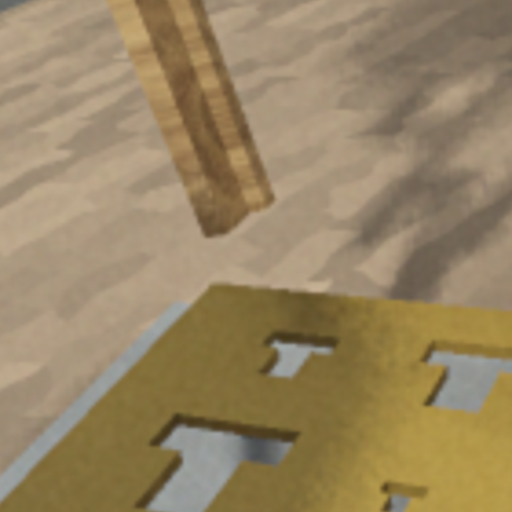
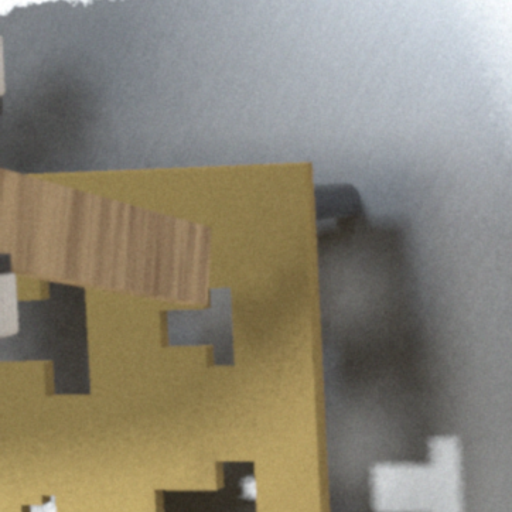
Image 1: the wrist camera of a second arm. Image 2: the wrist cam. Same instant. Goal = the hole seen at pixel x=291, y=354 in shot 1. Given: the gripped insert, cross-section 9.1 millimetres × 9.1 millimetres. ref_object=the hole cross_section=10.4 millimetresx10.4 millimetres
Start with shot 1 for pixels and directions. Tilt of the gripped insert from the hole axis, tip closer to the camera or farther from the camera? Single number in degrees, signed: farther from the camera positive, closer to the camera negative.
-6
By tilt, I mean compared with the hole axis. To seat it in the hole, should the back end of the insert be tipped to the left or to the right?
right
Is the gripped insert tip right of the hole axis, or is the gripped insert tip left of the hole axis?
left
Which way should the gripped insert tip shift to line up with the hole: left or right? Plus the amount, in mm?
4.3 mm right
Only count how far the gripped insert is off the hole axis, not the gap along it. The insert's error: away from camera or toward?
Away from the camera.
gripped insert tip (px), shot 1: (232, 220)
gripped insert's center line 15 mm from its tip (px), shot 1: (189, 111)
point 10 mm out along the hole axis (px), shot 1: (279, 287)
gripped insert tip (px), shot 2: (174, 266)
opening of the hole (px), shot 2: (196, 328)
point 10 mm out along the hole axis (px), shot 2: (152, 338)
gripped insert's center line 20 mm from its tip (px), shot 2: (69, 243)
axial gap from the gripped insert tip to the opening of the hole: 15.4 mm
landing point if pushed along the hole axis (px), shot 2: (240, 256)
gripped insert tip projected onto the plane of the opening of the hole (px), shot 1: (252, 321)
